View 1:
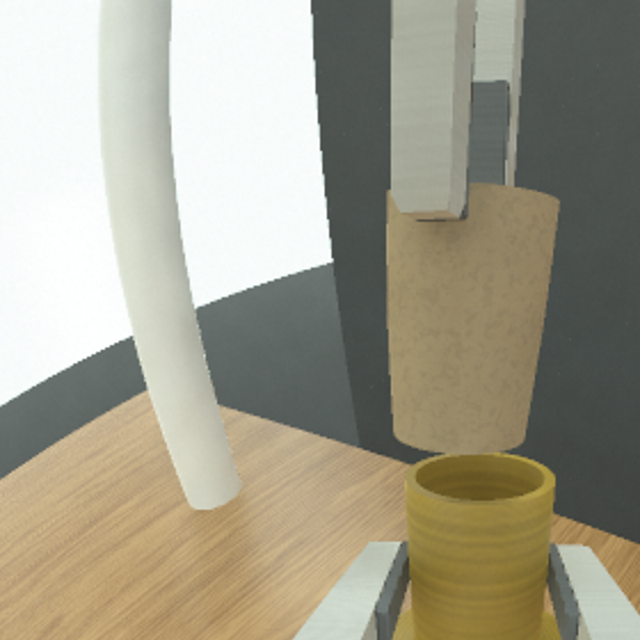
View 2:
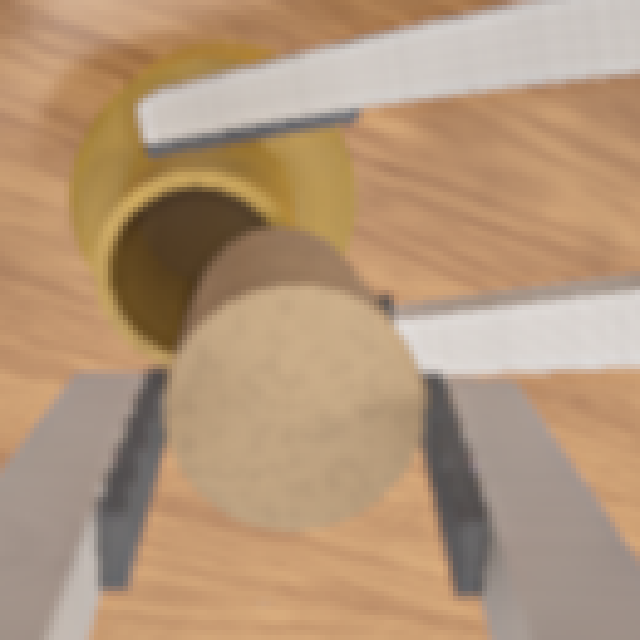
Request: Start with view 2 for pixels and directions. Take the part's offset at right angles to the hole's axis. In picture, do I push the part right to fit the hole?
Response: No

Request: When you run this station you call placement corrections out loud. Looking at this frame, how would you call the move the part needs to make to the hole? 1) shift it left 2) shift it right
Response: 1

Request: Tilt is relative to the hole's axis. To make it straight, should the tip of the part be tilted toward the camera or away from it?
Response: The tip should be tilted 3° toward the camera.

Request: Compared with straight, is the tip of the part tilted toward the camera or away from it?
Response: The tip is tilted 3° away from the camera.

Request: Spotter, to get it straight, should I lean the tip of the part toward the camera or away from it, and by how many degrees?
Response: Toward the camera, 3°
